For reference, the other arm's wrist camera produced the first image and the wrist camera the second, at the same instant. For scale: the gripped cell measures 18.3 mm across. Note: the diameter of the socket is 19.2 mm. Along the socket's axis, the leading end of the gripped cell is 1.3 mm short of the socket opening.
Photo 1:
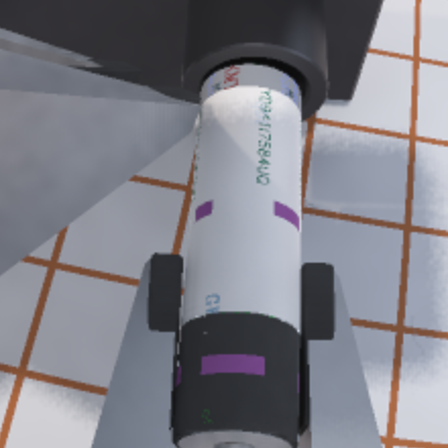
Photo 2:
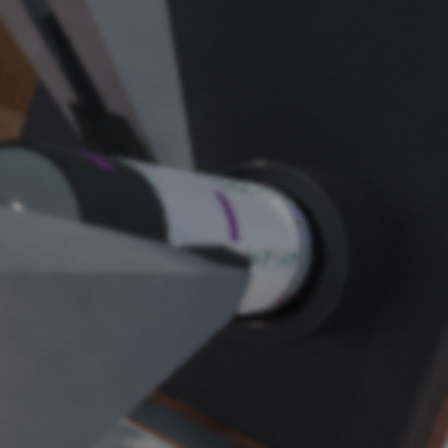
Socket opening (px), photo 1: [254, 91]
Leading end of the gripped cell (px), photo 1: [250, 95]
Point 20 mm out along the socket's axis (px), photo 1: [252, 185]
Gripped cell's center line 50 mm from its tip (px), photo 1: [239, 353]
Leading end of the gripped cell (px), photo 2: [252, 248]
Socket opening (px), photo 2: [258, 255]
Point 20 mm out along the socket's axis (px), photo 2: [203, 257]
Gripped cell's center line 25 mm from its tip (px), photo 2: [179, 244]
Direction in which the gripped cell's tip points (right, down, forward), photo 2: [0.38, 0.06, 0.92]
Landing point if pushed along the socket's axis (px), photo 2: [255, 248]
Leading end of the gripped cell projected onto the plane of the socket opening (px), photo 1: [250, 89]
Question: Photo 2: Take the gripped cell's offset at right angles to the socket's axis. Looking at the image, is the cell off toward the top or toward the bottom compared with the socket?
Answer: It's off toward the top of the image.
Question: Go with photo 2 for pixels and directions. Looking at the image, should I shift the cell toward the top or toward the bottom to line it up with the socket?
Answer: Shift it toward the bottom of the image.
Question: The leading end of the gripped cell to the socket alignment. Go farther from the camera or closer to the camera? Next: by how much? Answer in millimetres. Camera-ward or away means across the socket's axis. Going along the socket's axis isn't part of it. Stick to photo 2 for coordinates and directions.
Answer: Closer, 0.4 mm
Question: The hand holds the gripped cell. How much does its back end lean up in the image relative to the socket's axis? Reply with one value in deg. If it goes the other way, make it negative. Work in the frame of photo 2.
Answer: 2
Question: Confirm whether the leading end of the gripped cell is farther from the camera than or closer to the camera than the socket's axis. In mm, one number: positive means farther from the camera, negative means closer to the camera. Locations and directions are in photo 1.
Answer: -0.8
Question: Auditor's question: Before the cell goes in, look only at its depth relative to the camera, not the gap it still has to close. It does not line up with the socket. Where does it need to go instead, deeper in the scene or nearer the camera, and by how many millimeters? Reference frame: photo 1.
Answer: Deeper in the scene, 0.8 mm
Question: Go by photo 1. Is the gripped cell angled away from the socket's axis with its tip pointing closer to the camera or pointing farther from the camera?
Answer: Farther
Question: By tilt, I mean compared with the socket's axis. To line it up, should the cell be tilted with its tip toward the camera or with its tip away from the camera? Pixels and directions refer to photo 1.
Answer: Tilt it 2° with its tip toward the camera.
